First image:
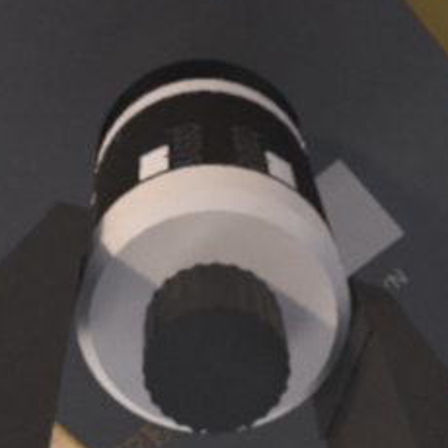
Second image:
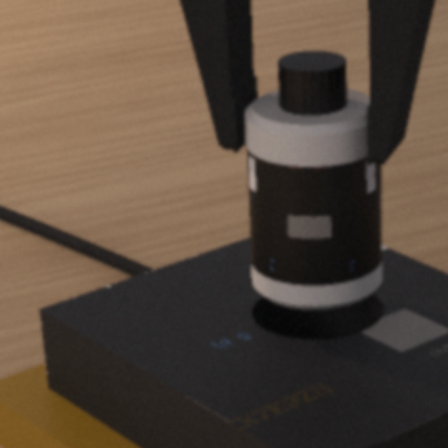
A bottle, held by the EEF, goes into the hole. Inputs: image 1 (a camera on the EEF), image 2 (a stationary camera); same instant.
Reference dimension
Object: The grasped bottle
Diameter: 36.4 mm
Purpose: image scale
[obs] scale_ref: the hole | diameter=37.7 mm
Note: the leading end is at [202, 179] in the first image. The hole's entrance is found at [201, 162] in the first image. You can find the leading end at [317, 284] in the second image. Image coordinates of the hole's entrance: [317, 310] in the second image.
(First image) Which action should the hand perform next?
It's lined up and straight, so slide it straight in.
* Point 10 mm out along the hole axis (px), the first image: [202, 183]
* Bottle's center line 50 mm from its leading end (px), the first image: [212, 315]
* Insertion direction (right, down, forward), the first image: [-0.02, -0.45, 0.89]
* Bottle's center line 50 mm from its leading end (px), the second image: [313, 113]
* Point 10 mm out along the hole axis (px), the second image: [316, 278]
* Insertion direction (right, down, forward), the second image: [0.03, 0.87, 0.49]
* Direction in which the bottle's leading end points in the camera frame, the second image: [0.02, 0.87, 0.49]
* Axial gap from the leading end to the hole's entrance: 0.008 m
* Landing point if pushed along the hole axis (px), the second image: [318, 310]
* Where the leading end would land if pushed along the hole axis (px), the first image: [201, 163]

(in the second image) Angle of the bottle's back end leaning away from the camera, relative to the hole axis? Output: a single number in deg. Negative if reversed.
0
